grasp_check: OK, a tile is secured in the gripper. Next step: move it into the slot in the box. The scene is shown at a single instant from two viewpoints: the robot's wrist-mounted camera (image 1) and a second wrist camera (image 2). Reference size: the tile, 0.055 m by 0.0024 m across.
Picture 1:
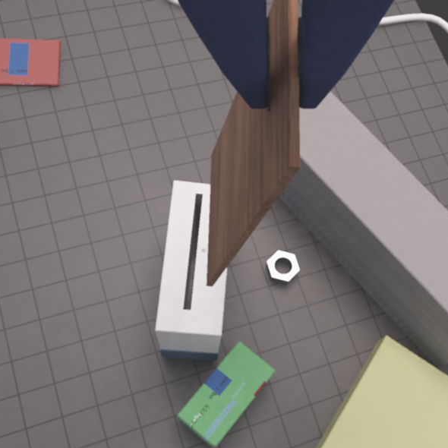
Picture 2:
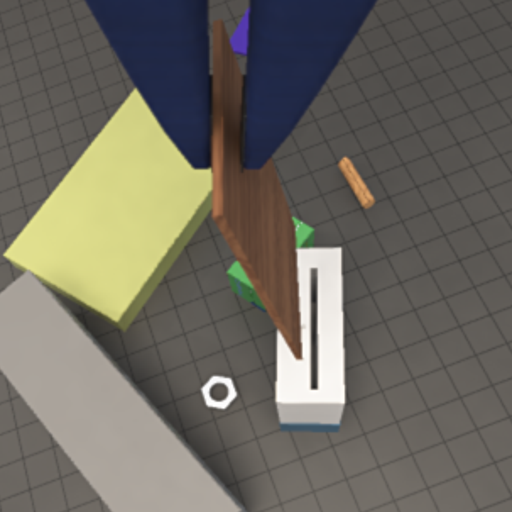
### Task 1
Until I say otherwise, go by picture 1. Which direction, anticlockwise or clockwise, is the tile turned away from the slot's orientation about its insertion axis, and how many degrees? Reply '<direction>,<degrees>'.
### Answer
anticlockwise,3
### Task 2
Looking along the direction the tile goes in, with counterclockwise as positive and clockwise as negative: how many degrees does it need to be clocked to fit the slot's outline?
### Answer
-3°
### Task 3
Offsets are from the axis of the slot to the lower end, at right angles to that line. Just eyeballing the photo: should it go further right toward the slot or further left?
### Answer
It should go further left.
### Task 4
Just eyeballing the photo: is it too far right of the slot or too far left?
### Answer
It's too far right.
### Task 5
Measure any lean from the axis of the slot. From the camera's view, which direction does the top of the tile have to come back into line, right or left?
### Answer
Left
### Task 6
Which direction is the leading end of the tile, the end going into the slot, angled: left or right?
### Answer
left
